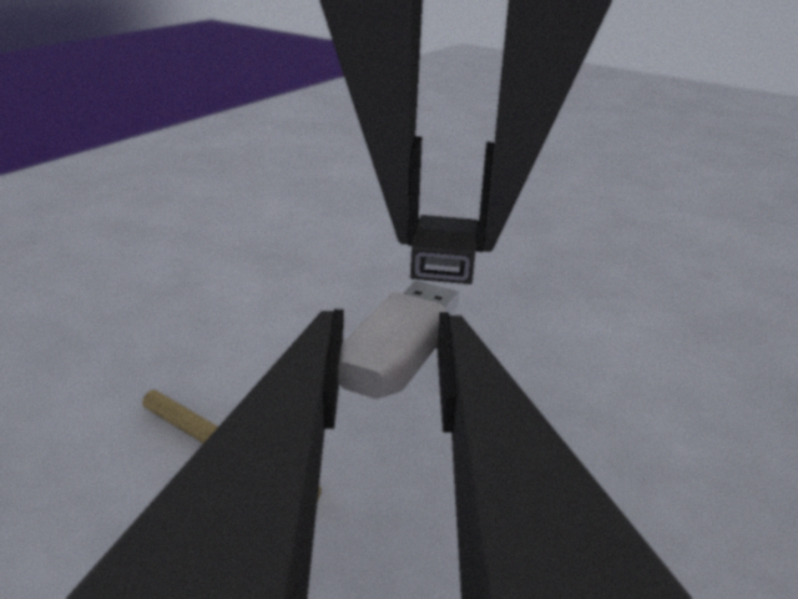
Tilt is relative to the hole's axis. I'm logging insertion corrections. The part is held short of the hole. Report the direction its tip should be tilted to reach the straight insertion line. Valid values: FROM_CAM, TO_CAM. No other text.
FROM_CAM
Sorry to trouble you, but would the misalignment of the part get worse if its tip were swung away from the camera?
No
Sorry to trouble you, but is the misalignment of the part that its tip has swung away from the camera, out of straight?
No
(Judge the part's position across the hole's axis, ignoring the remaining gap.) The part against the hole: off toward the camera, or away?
toward the camera
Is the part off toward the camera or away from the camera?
toward the camera
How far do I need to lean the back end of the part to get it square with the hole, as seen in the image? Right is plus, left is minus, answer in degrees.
17.3°
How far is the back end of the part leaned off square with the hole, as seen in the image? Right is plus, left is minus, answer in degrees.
-17.3°
